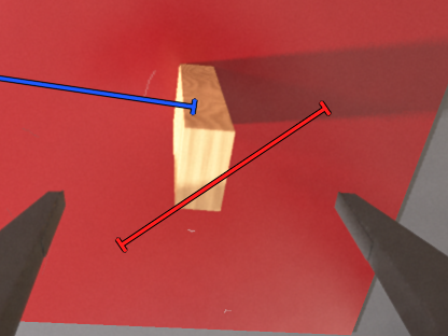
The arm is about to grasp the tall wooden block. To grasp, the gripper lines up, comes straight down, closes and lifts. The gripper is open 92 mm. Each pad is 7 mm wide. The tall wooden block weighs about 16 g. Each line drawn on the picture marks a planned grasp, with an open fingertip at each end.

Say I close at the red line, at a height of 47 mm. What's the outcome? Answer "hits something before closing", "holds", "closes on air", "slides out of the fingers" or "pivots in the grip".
slides out of the fingers
